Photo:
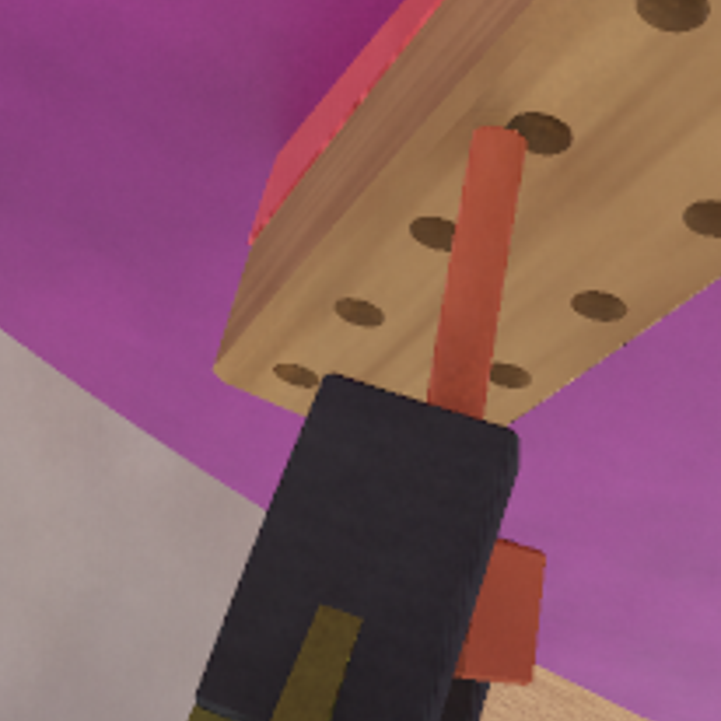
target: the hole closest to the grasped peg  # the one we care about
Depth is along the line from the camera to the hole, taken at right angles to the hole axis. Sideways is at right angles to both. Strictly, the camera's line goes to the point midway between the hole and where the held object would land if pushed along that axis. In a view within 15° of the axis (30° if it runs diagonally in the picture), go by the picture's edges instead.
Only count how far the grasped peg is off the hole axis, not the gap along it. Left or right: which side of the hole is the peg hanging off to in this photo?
left
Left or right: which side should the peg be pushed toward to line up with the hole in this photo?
right
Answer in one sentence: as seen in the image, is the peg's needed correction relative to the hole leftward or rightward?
Its needed correction is rightward.
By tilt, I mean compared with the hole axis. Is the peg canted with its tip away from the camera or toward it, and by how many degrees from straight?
Tip toward the camera, 16°
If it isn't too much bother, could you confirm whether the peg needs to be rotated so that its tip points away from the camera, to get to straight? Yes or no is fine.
Yes
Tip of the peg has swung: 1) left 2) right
1
